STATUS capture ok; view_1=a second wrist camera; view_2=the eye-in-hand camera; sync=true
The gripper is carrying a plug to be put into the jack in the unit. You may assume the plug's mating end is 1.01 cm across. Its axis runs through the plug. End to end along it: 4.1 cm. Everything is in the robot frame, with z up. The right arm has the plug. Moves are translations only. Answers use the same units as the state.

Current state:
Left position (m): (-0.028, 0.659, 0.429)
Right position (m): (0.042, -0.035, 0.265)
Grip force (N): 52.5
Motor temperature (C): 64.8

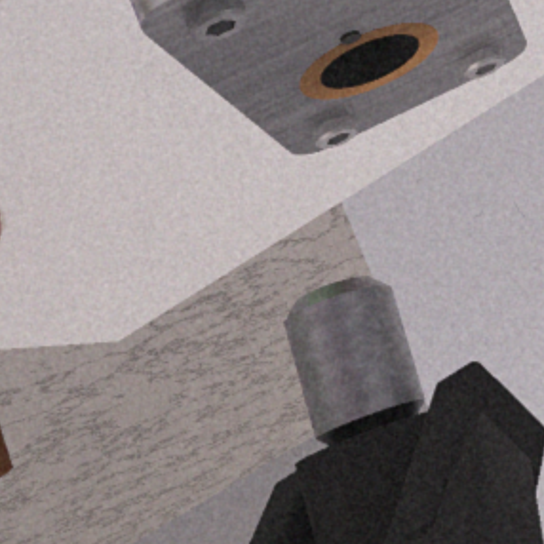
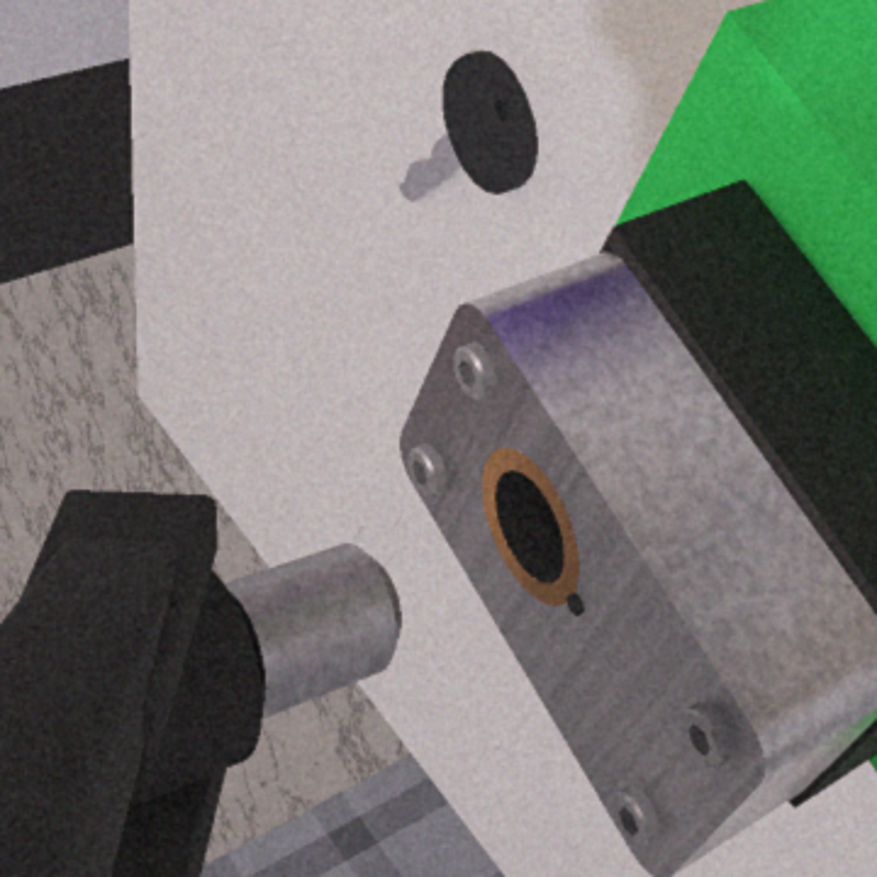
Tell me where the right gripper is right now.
(0.042, -0.035, 0.265)
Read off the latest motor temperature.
64.8 C
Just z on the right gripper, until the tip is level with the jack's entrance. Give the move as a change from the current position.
(0.000, 0.000, -0.021)
